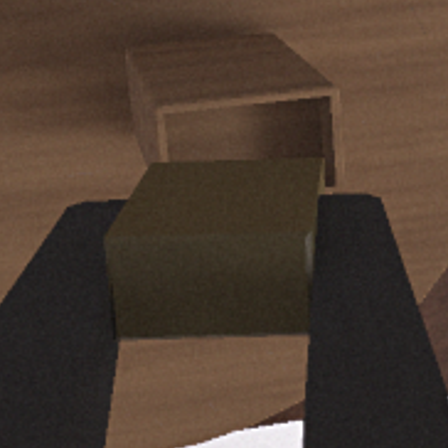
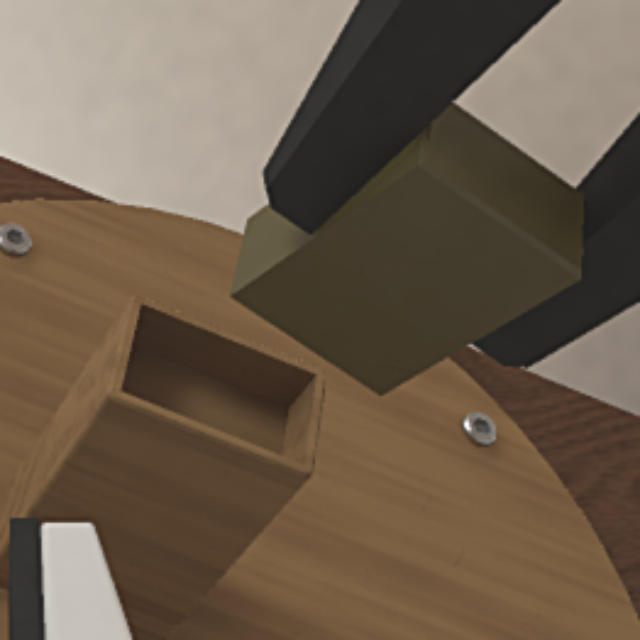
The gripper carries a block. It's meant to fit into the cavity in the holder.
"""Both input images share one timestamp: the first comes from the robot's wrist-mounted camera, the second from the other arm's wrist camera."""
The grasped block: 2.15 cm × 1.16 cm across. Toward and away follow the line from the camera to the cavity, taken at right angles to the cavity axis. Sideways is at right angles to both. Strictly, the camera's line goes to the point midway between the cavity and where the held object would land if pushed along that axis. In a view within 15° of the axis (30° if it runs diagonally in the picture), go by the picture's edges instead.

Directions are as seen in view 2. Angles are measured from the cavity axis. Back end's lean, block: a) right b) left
a
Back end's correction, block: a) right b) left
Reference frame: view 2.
b
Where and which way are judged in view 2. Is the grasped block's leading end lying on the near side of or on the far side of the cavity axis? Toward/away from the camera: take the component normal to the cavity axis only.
Far side
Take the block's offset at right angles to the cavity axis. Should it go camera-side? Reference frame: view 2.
Yes.
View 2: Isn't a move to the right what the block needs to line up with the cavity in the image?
No
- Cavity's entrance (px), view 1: (252, 150)
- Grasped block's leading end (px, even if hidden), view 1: (240, 203)
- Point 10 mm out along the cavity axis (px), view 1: (264, 168)
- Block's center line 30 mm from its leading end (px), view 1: (212, 284)
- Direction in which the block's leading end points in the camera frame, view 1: [-0.02, -0.29, 0.96]
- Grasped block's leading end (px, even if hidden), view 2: (310, 309)
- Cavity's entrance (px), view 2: (221, 382)
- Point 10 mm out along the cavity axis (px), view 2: (255, 337)
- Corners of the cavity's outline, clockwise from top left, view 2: (141, 303), (316, 374), (304, 464), (120, 391)
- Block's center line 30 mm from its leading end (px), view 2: (498, 185)
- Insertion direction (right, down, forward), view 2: [-0.30, 0.64, 0.70]
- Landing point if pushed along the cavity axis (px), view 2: (257, 376)
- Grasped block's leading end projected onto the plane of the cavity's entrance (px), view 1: (223, 174)
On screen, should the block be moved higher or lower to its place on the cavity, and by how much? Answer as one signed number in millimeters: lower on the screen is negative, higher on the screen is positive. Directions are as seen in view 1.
+3 mm
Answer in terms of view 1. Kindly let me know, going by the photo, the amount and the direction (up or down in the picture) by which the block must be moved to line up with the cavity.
Up, 3 mm
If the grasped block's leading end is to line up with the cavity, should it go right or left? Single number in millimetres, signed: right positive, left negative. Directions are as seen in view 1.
4
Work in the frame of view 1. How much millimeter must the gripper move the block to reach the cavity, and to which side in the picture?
4 mm to the right
